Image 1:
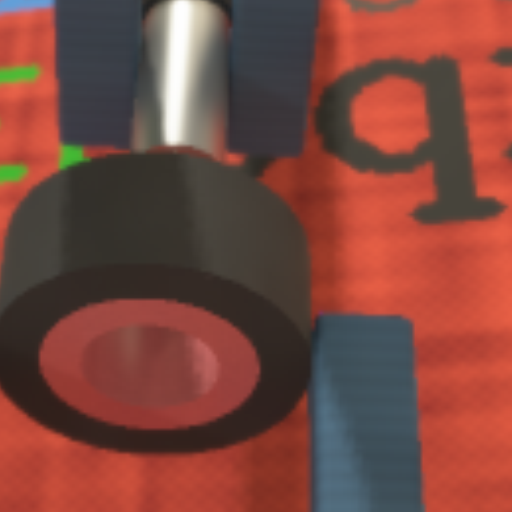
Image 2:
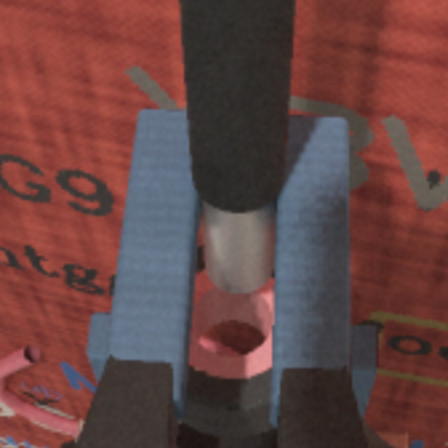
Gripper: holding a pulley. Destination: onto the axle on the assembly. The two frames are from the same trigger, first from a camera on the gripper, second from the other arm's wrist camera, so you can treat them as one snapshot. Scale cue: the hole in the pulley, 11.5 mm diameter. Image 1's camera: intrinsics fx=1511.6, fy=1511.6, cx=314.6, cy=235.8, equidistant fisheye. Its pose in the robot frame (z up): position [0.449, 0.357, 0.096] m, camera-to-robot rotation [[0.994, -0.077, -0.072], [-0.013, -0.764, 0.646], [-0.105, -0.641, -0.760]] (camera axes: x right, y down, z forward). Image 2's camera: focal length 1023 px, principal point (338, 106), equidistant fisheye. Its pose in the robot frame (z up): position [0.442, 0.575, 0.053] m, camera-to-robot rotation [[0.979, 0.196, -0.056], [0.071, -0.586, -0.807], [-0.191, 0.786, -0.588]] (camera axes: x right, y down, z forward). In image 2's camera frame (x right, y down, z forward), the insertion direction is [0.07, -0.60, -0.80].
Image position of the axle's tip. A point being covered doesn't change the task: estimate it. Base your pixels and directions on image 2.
(239, 262)
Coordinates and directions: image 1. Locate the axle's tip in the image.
(176, 178)
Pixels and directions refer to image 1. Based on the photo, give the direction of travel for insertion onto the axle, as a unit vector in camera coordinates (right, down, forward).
[-0.01, -0.75, 0.66]
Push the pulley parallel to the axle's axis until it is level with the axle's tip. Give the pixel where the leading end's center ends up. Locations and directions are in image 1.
(165, 156)
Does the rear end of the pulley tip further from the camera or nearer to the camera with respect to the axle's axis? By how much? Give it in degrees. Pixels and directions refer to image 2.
0°
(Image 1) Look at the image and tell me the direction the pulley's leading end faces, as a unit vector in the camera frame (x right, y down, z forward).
[-0.01, -0.75, 0.66]
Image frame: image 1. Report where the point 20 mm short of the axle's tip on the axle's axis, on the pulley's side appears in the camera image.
(164, 348)
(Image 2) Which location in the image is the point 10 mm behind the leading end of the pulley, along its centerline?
(232, 347)
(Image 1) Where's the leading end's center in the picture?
(157, 251)
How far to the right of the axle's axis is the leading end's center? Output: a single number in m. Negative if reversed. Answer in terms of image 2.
-0.0013
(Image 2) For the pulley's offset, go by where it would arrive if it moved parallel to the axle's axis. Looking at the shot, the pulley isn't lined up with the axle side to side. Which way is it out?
Left
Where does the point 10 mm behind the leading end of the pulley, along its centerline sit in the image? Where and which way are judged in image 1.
(150, 342)
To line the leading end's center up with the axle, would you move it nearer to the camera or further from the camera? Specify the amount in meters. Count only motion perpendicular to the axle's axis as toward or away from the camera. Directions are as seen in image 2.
0.0029 m further
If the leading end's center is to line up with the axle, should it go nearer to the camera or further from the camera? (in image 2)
Further
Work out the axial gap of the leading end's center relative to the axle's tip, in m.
0.0116
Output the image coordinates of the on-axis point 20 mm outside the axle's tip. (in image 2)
(241, 325)
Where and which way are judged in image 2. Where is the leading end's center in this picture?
(231, 319)
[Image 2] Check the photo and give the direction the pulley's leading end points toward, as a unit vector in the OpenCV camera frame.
[0.07, -0.60, -0.80]
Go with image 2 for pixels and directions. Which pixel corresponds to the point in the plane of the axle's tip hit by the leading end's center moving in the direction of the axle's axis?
(230, 282)
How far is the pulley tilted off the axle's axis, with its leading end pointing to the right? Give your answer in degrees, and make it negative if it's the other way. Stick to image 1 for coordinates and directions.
0
